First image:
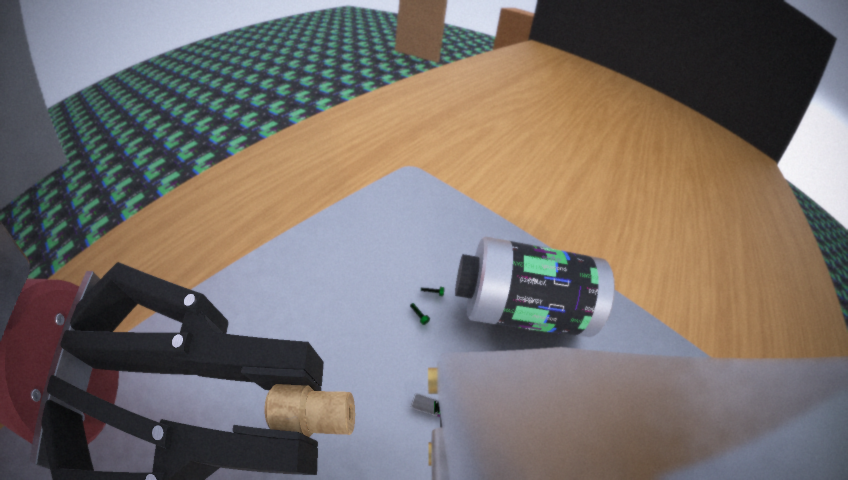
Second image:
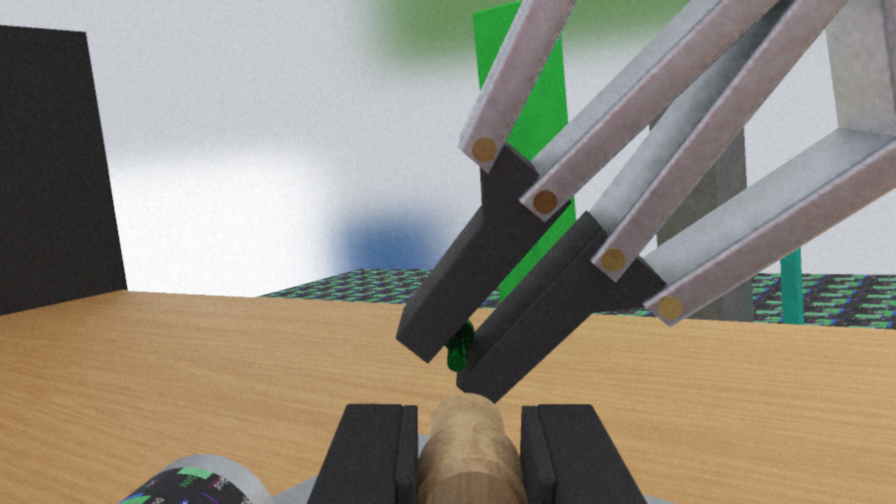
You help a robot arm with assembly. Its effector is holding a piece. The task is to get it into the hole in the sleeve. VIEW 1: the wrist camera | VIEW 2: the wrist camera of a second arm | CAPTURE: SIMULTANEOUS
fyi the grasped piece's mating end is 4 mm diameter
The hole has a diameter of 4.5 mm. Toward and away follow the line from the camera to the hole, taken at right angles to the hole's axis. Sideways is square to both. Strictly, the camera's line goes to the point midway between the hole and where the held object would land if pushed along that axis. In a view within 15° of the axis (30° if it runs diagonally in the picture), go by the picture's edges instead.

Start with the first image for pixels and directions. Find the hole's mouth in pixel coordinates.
(351, 413)
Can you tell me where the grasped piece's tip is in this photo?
(433, 407)
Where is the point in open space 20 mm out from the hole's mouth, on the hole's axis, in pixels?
(421, 412)
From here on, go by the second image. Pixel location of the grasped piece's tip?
(456, 363)
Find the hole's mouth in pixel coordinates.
(466, 426)
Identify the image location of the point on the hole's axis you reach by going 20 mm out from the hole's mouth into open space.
(462, 375)
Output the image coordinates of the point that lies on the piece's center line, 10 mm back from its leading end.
(457, 344)
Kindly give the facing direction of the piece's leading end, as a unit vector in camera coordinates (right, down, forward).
[-0.03, 0.25, -0.97]
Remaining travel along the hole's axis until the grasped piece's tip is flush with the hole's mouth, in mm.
23.5 mm
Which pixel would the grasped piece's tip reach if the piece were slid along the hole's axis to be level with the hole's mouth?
(459, 420)
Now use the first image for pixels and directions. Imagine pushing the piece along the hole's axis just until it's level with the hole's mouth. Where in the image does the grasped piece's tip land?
(350, 408)
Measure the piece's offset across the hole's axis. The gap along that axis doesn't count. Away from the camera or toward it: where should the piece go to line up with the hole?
Away from it
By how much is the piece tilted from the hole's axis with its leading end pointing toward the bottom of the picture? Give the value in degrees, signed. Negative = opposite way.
-2
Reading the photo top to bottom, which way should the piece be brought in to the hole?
Toward the bottom
